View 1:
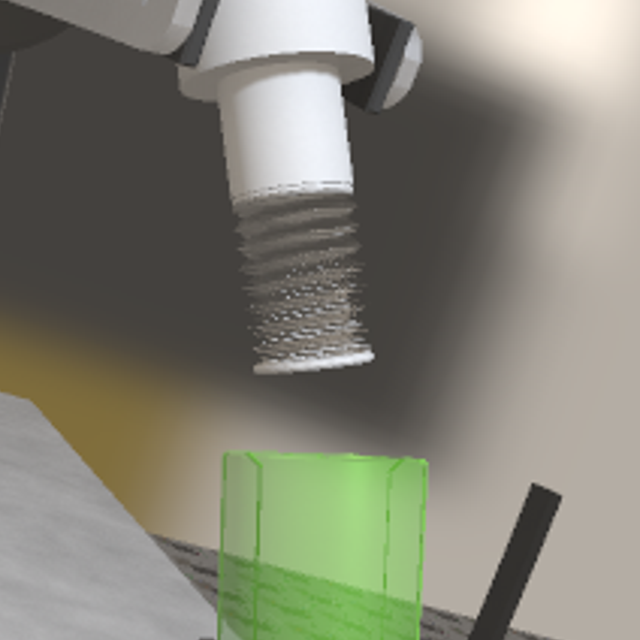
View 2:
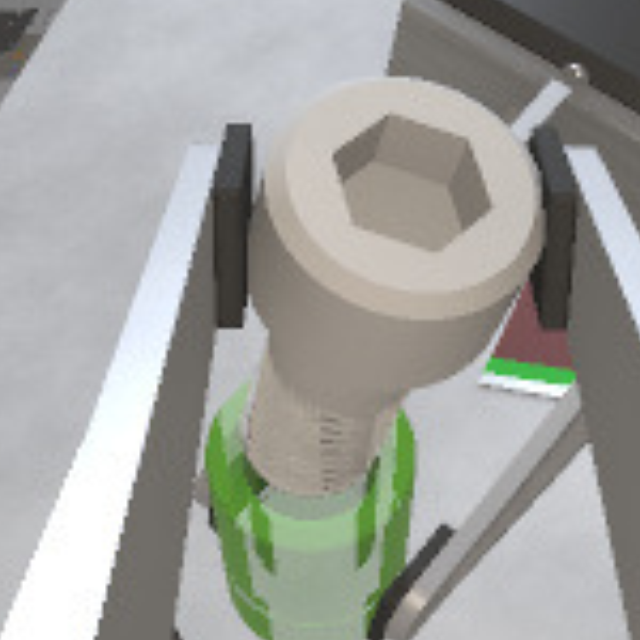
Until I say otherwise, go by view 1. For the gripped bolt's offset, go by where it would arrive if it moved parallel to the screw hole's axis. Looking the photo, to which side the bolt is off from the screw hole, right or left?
Left
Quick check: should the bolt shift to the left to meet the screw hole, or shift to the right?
It should shift to the right.
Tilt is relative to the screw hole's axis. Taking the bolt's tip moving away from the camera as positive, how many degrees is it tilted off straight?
6°
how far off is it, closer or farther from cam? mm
farther, 2 mm
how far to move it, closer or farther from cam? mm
closer, 2 mm
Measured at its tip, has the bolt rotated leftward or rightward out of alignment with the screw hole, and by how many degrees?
Rightward, 9°
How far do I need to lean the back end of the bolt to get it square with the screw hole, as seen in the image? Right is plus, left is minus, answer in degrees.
9°
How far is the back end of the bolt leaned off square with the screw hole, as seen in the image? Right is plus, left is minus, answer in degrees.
-9°
